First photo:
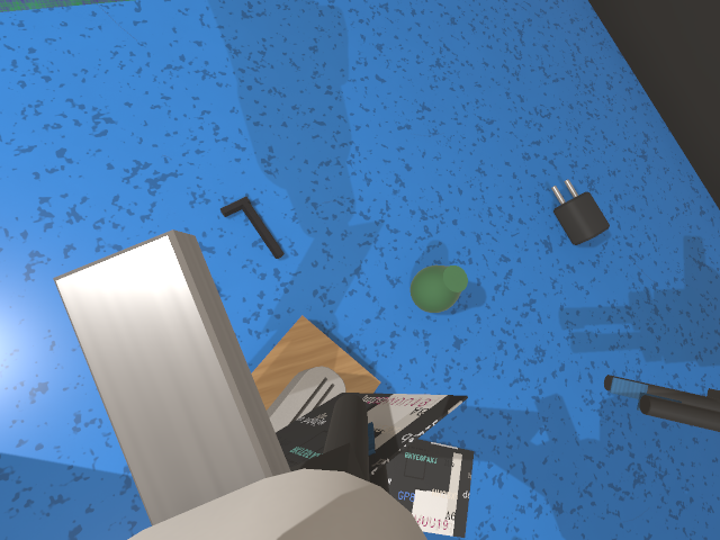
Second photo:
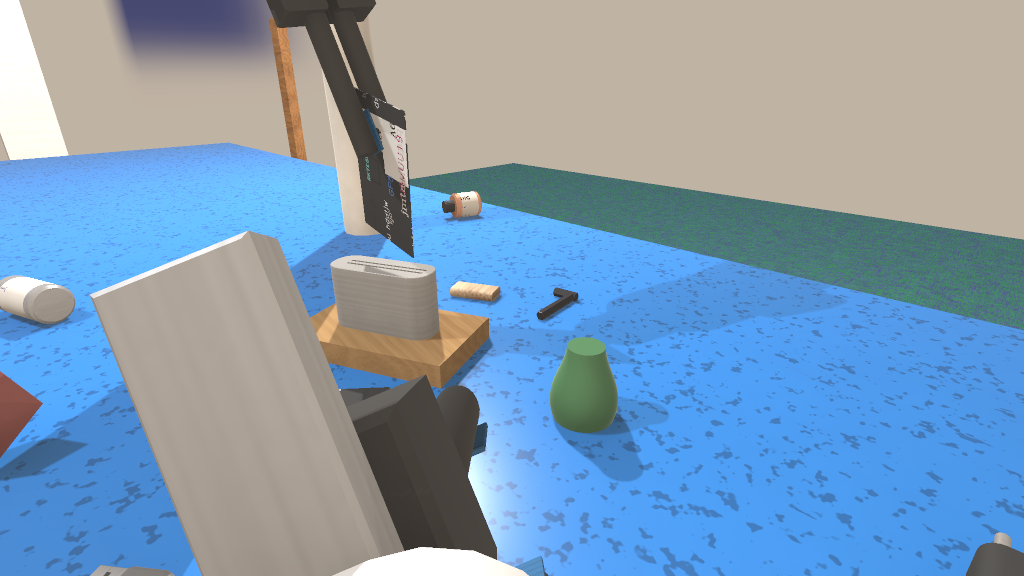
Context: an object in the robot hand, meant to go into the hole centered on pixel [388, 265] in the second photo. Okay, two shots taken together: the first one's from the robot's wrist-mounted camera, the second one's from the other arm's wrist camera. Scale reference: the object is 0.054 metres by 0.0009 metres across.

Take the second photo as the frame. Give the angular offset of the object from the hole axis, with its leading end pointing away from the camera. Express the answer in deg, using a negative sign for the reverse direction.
14.4
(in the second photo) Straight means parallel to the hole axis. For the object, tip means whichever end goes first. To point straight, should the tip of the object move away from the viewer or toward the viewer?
toward
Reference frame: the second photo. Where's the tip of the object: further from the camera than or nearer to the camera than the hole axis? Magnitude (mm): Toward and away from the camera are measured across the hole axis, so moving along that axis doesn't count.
1 mm further
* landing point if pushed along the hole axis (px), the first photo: (291, 418)
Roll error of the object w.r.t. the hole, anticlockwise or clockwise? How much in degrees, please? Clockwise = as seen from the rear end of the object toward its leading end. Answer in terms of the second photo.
25.2 degrees clockwise
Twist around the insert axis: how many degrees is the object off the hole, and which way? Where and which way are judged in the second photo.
25.2°, clockwise
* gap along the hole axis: 17 mm
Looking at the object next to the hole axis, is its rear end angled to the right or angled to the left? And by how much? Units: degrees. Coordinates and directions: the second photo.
0.3 degrees right
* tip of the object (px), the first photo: (295, 421)
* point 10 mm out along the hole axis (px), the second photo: (386, 250)
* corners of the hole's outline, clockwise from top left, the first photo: (324, 377), (327, 380), (255, 473), (252, 470)
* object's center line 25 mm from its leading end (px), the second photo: (385, 202)
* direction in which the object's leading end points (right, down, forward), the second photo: [-0.06, 0.81, 0.59]
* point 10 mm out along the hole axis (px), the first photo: (294, 424)
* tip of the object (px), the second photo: (388, 239)
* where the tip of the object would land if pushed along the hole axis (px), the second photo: (391, 264)
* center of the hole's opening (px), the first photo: (292, 422)
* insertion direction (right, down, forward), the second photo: [0.01, 0.93, 0.38]
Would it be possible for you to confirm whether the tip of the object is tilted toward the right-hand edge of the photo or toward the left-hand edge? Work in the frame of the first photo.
It is tilted toward the left-hand edge.
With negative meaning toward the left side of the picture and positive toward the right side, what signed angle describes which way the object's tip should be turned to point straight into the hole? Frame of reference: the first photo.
+14.4°
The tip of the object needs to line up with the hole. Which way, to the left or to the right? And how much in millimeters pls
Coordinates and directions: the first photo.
1 mm right
